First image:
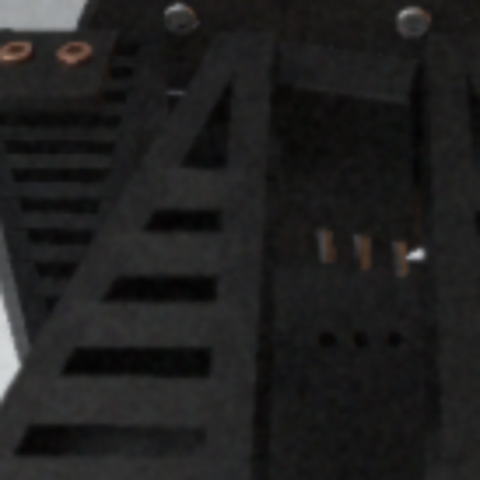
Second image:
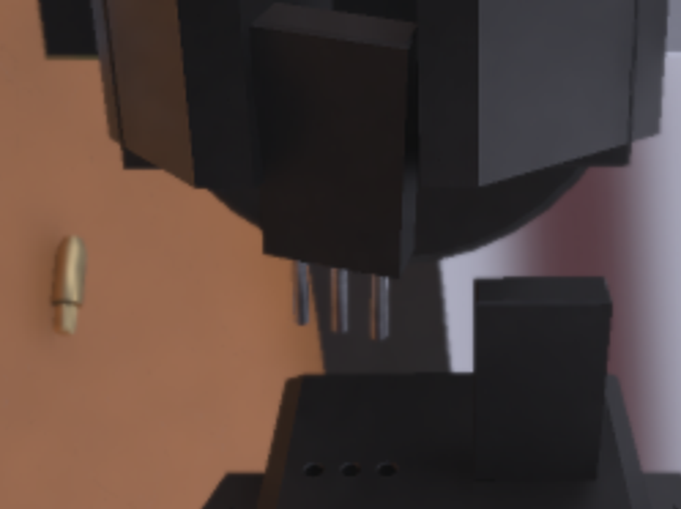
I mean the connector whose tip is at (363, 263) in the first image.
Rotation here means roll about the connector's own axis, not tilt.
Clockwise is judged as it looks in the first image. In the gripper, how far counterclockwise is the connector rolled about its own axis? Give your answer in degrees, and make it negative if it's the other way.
-13.4

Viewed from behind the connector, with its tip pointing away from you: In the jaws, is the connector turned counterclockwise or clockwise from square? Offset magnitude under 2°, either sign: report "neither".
clockwise

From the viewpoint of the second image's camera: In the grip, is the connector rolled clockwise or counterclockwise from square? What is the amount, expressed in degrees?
13.4° clockwise

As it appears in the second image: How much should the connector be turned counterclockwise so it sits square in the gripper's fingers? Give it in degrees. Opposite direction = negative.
13.4
